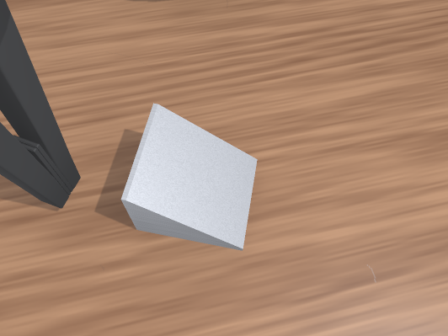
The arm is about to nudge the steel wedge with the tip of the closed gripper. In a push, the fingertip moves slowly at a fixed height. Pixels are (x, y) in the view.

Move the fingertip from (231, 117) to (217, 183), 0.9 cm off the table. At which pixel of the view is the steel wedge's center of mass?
(184, 180)

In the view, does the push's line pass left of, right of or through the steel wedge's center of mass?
Right of it

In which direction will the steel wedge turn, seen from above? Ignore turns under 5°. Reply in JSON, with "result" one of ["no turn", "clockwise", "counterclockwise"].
{"result": "clockwise"}
